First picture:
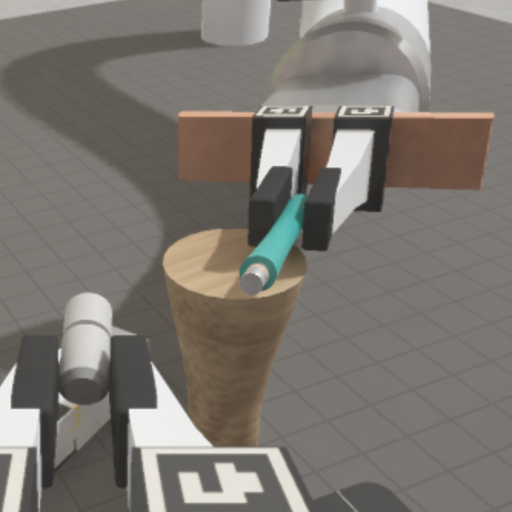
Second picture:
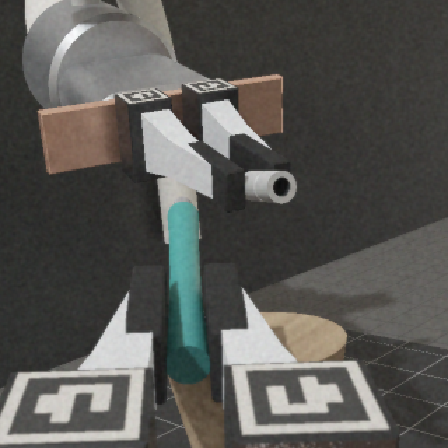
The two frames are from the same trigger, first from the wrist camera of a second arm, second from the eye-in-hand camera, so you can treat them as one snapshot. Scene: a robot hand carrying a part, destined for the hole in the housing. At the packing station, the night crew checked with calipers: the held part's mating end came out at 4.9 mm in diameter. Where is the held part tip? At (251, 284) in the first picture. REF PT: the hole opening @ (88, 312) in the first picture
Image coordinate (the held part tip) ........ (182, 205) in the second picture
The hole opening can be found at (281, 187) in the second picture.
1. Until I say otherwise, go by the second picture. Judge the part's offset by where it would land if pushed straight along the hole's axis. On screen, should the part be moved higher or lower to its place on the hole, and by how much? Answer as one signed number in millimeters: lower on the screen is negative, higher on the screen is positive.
+7.2 mm
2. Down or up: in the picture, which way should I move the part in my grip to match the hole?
up
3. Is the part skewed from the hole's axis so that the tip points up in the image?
yes
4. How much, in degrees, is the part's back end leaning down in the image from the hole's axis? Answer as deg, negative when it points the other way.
20
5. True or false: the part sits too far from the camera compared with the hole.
False
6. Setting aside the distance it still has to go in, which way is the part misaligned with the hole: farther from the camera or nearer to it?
Nearer
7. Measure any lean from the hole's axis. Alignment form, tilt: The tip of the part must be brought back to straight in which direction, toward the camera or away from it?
The tip must be brought back 15° toward the camera.
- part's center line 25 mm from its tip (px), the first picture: (271, 253)
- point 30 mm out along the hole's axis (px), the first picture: (94, 234)
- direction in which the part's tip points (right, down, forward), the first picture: [-0.36, 0.39, -0.85]
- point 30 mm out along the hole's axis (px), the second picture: (331, 189)
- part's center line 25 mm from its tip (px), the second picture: (184, 243)
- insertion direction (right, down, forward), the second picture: [-0.32, -0.18, 0.93]
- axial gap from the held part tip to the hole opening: 9.3 mm
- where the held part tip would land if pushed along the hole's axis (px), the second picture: (172, 203)
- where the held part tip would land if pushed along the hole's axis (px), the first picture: (256, 310)
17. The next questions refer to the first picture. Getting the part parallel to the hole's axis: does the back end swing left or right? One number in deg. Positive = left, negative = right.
17
